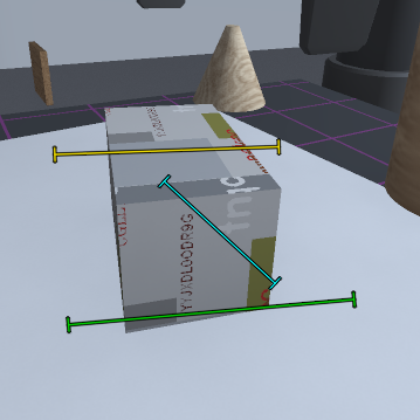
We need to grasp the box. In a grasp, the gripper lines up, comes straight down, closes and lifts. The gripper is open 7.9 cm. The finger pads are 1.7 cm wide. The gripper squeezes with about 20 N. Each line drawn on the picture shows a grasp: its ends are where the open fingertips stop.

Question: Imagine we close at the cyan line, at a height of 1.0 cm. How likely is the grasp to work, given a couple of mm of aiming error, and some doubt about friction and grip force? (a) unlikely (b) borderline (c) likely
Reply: a
